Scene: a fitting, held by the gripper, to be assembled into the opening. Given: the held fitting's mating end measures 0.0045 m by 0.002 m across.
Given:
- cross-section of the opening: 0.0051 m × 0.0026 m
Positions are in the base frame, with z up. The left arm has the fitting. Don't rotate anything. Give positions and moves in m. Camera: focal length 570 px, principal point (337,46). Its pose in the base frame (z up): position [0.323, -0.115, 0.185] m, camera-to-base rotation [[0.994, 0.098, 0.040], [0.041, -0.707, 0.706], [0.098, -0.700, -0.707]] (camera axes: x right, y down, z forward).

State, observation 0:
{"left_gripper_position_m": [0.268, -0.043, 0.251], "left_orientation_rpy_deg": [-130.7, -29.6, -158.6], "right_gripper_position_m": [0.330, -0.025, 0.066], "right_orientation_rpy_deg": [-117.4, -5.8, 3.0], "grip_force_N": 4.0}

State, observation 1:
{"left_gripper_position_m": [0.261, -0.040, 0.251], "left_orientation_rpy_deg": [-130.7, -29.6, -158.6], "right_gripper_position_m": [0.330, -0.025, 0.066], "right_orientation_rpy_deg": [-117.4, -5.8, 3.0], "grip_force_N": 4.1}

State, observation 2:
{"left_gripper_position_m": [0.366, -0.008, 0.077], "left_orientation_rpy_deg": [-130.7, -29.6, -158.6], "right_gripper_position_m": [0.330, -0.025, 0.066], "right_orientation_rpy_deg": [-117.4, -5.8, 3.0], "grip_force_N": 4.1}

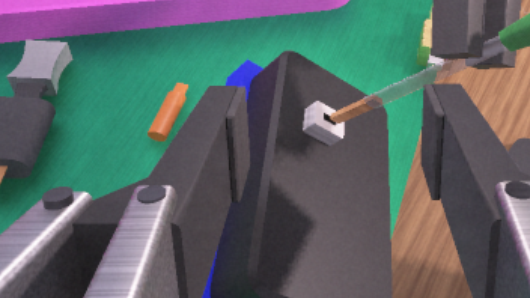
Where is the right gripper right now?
[0.330, -0.025, 0.066]
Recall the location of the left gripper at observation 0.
[0.268, -0.043, 0.251]
